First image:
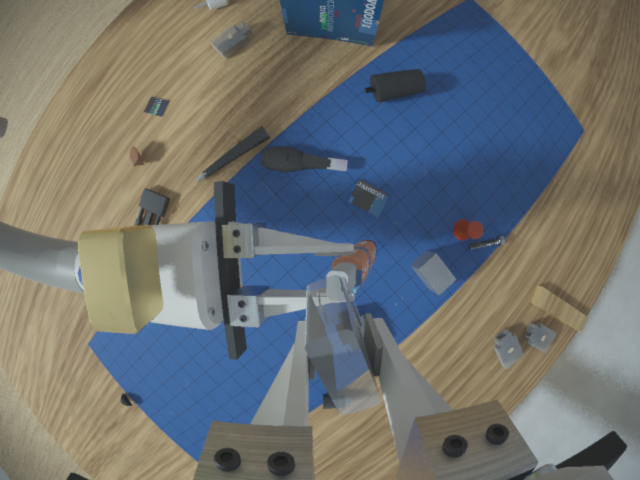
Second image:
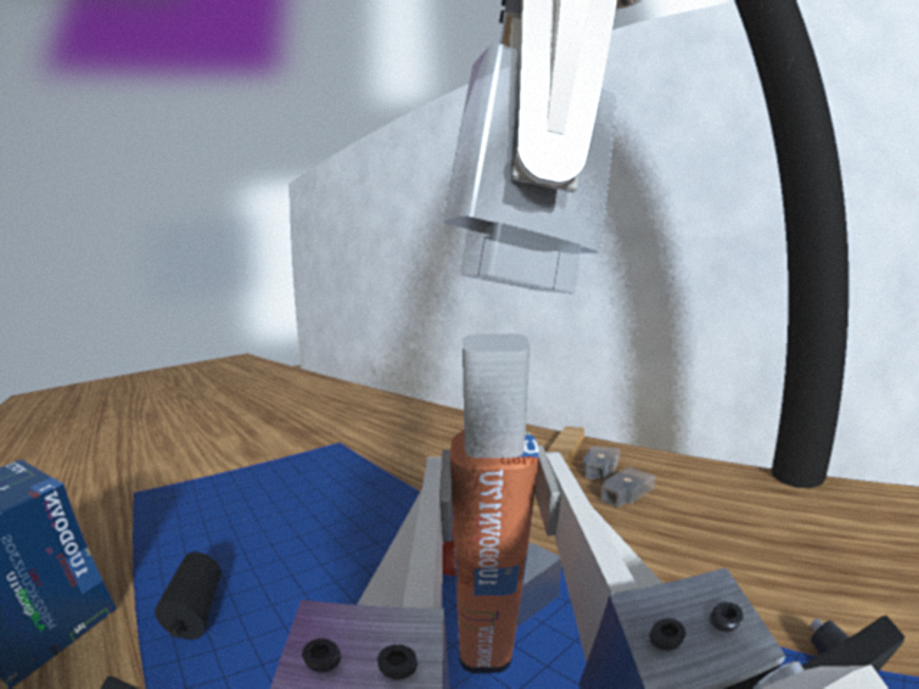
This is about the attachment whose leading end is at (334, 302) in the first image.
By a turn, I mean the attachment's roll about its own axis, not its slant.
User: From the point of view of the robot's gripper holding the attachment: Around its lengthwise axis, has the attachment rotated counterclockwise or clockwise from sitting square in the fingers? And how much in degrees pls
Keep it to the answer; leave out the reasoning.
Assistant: 20 deg counterclockwise

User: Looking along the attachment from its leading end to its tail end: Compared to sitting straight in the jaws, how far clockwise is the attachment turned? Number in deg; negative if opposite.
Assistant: 20

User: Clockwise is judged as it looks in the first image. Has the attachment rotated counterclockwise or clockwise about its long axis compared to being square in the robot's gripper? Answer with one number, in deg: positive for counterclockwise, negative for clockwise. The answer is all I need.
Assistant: 20
